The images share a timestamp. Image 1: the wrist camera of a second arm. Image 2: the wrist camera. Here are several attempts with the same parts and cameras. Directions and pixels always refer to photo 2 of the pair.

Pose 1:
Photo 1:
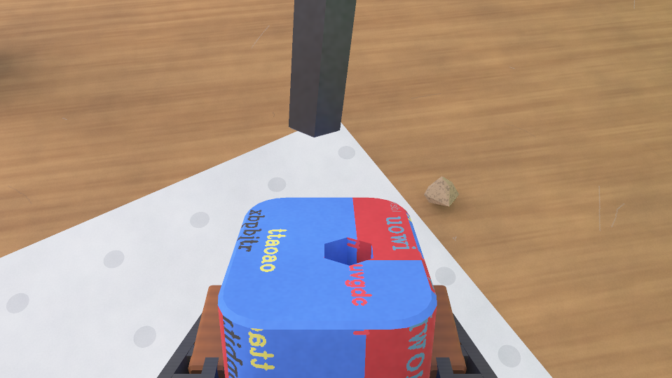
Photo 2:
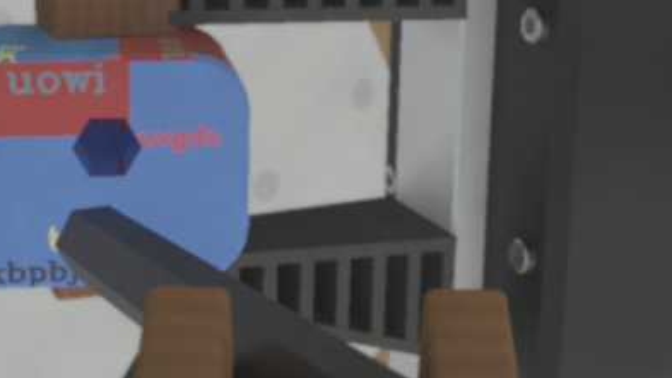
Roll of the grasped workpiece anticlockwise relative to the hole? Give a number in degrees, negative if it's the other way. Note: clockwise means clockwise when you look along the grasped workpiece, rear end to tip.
1
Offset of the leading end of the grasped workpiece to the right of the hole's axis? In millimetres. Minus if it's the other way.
-2
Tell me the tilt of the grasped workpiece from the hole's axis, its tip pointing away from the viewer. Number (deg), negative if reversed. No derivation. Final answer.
5
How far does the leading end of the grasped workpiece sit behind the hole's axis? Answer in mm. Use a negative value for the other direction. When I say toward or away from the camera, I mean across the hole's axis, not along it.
5
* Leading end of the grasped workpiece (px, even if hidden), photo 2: (90, 239)
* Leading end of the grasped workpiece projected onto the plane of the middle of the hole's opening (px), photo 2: (90, 188)

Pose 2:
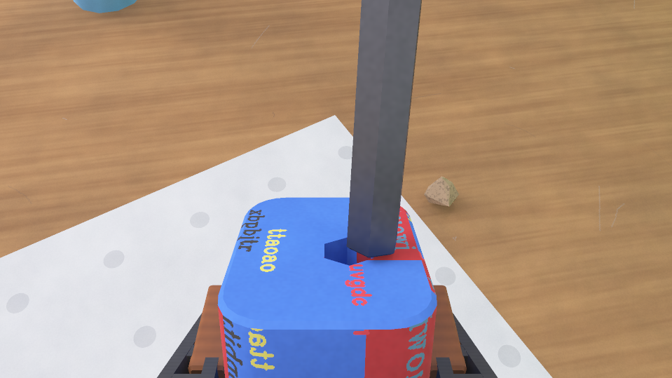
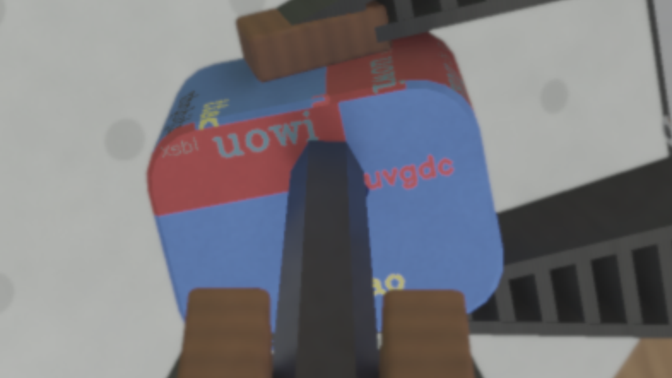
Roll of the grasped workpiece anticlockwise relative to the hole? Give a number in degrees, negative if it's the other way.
-12
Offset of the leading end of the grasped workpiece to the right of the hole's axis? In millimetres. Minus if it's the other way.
-1
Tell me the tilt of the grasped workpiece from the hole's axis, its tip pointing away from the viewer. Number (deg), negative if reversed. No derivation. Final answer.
2
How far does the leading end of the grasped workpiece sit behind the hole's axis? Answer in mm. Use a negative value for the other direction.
-4
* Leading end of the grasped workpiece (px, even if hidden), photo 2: (327, 170)
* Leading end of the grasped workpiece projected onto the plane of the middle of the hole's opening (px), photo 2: (327, 167)
